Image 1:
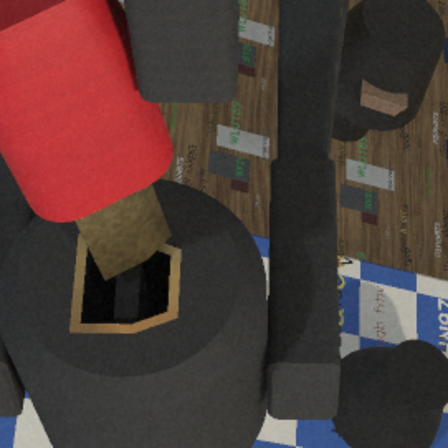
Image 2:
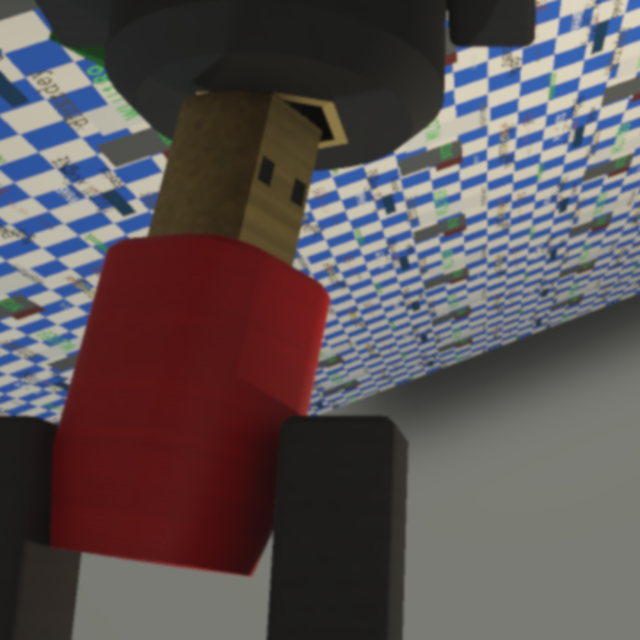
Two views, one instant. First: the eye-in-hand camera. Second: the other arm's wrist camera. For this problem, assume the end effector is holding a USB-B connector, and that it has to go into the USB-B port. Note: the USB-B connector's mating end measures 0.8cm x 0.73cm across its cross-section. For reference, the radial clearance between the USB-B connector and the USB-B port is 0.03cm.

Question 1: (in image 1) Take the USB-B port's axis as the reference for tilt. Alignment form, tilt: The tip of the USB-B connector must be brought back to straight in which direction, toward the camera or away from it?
The tip must be brought back 4° away from the camera.
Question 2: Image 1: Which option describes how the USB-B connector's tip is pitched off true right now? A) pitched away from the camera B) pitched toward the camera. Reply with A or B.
B
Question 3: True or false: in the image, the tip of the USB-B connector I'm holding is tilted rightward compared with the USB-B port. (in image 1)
True
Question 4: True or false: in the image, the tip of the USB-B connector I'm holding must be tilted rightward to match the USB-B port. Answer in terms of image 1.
False
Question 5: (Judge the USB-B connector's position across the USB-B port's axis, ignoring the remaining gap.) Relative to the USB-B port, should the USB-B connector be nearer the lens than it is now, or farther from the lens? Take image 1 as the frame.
Nearer
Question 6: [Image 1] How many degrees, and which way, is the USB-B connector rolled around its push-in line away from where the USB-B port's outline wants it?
27° counterclockwise.
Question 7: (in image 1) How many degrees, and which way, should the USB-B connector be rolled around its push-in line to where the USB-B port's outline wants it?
27° clockwise.
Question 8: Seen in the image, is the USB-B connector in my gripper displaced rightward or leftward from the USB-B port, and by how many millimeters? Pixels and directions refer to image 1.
Rightward, 1 mm
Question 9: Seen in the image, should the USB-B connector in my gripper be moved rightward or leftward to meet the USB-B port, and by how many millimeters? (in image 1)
Leftward, 1 mm
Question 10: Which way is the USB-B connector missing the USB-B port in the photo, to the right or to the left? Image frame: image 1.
It's missing it to the right.
